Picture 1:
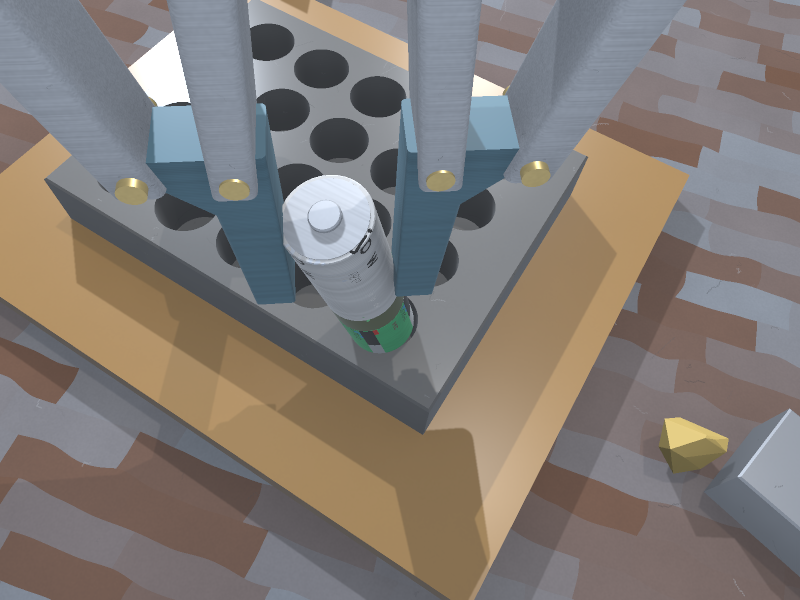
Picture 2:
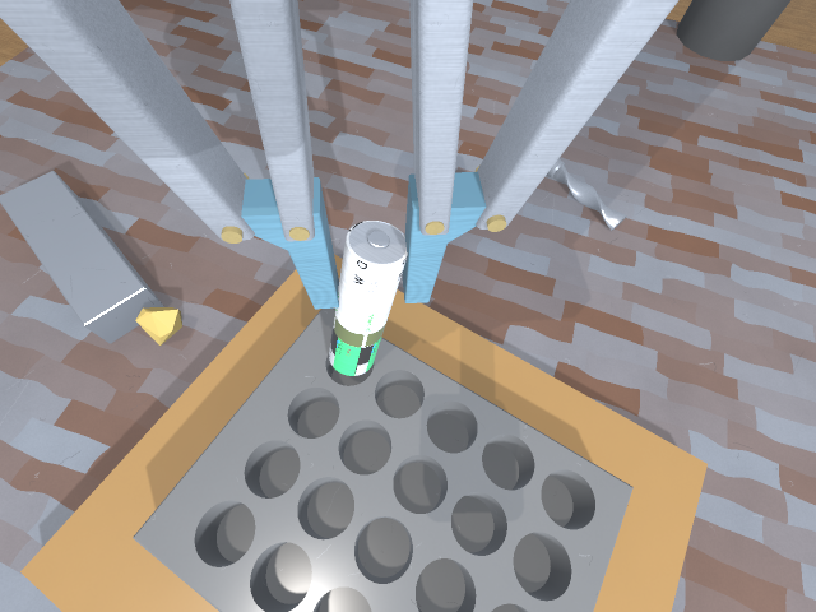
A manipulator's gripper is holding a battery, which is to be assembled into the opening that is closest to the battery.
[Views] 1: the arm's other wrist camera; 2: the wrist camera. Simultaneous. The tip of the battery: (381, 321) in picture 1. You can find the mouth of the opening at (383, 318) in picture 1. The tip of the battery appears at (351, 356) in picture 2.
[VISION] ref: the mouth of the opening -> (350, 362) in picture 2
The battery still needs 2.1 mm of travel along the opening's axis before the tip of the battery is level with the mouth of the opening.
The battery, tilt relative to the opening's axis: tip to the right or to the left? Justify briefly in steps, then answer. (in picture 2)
Tip at (351, 356)
50 mm back along its center line: (370, 275)
If it were straight, that would be at (339, 294)
The difference has a component of 34.3 px to the right
At about 3.3 px/mm, that's 34.3 / 3.3 = 10.4 mm
Its rear end leans asin(10.4 / 50) = 12° that way, so its tip points to the left
Answer: Left
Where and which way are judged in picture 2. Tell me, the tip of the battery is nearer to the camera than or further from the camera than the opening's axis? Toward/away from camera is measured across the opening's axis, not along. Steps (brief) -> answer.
Picture 2: tip at (351, 356), opening at (350, 362)
Picture 1: tip at (381, 321), opening at (383, 318)
Let g be the gap along the axis, d the offset away from picture 2's camera, and s the offset to the right in picture 2
s ≈ 1.2 mm
In picture 2 it looks 2.4 mm out along the axis: 0.36 g + 0.93 d - 0.01 s = 2.4
In picture 1 it looks -1.0 mm out along the axis: 0.45 g - 0.86 d - 0.26 s = -1.0
Solving: g = 2.0 mm, d = 1.8 mm
Answer: Further
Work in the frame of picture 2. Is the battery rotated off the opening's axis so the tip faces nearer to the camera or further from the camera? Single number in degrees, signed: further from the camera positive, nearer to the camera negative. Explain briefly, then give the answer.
Tip at (351, 356)
50 mm back along its center line: (370, 275)
If it were straight, that would be at (339, 294)
The difference has a component of 15.2 px further from the camera
At about 2.82 px/mm, that's 15.2 / 2.82 = 5.4 mm
Its rear end leans asin(5.4 / 50) = 6° that way, so its tip points nearer to the camera
Answer: -6
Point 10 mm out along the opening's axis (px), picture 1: (384, 301)
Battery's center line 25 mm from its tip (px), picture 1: (365, 291)
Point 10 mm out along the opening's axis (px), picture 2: (348, 353)
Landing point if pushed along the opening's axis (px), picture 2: (352, 357)
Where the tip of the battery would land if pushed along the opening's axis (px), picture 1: (381, 325)
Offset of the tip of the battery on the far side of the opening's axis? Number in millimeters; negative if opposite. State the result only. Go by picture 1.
-2.1
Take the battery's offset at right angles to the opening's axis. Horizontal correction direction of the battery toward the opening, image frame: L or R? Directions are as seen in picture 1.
R
